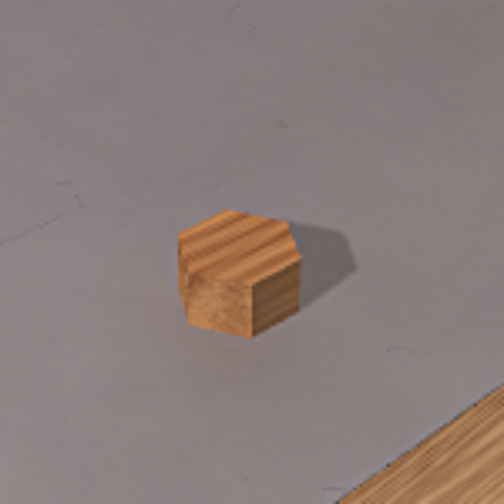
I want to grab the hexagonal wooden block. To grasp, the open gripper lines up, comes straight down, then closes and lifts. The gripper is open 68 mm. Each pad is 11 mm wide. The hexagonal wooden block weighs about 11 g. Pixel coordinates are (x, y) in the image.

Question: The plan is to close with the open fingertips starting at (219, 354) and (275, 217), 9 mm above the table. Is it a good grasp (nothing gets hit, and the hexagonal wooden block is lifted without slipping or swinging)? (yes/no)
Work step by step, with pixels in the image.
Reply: Way in: clear.
The fingers overlap it by 11 mm from their tips.
Width at the pads: 32 mm
Once gripped, the pads press on it head-on.
Weight: about 11 g
Center of mass: (238, 272), 4 mm horizontally from the middle of where it's gripped
The pads can hold that.
Answer: yes
